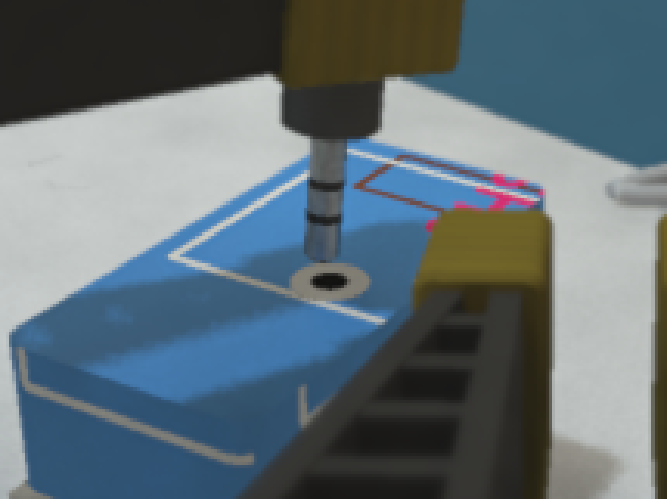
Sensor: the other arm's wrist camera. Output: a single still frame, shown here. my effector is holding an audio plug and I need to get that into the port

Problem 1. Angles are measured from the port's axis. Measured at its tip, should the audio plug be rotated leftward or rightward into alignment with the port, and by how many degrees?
Rightward, 5°

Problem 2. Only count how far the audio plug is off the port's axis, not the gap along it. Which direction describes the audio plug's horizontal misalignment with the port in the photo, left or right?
Left
